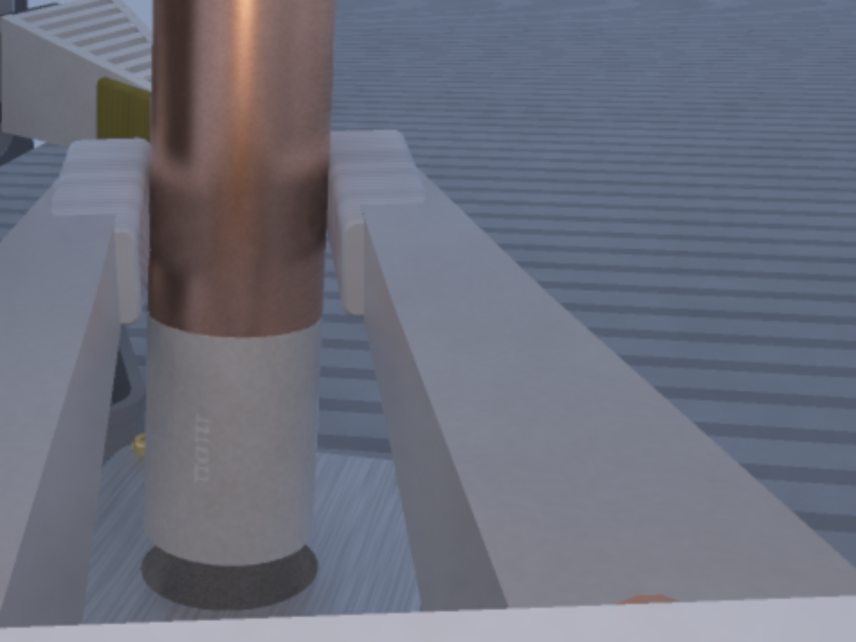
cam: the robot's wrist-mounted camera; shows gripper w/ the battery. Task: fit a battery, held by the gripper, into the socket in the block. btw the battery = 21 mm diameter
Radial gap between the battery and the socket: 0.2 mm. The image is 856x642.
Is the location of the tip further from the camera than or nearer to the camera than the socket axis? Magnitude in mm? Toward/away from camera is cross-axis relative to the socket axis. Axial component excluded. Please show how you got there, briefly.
Tip at (228, 528), socket at (229, 565)
Gap along the axis ≈ 2.5 mm
Pushed straight in, it lands at (228, 546)
Its miss has a component of 18.3 px further from the camera
Scale that way ≈ 3.89 px/mm
Offset = 18.3 / 3.89 = 4.7 mm
Final answer: further, 4.7 mm
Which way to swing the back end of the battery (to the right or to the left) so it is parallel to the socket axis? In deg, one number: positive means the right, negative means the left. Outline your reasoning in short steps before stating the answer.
Tip at (228, 528)
50 mm back along its center line: (240, 129)
If it were straight, that would be at (223, 130)
The difference has a component of 17.3 px to the right
At about 8.6 px/mm, that's 17.3 / 8.6 = 2.0 mm
Its back end leans asin(2.0 / 50) = 2° that way, so its tip points to the left
Final answer: -2
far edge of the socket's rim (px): (229, 524)
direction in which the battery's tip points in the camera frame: [-0.03, 0.98, 0.21]
